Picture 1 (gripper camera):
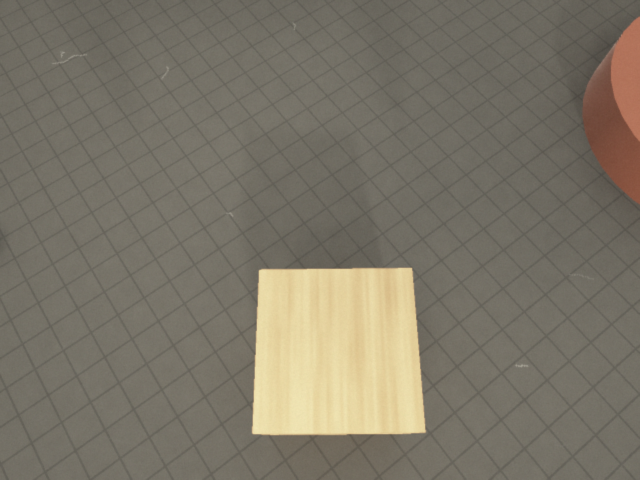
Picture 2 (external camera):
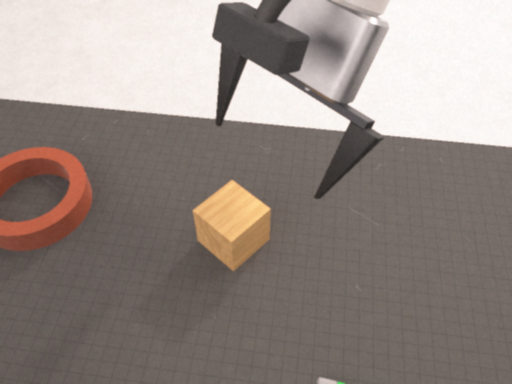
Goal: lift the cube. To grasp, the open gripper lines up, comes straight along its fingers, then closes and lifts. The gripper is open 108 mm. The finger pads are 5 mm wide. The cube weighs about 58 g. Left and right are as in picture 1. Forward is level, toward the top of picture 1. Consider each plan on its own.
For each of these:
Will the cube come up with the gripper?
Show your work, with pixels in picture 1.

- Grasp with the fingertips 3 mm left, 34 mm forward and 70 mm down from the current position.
Open fingertips: (163, 365) and (475, 369)
Their height above the table: 12 mm
Way in: clear.
The fingers overlap it by 41 mm from their tips.
Width at the pads: 46 mm
Once gripped, the pads press on it head-on.
Weight: about 58 g
Center of mass: (335, 358)
The pads can hold that.
Answer: Yes

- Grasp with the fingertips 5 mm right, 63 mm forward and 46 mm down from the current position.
Open fingertips: (174, 262) and (509, 267)
Their height above the table: 36 mm
Way in: clear.
The fingers overlap it by 13 mm from their tips.
Width at the pads: 45 mm
Once gripped, the pads press on it head-on.
Weight: about 58 g
Center of mass: (335, 358)
The pads can hold that.
Answer: Yes
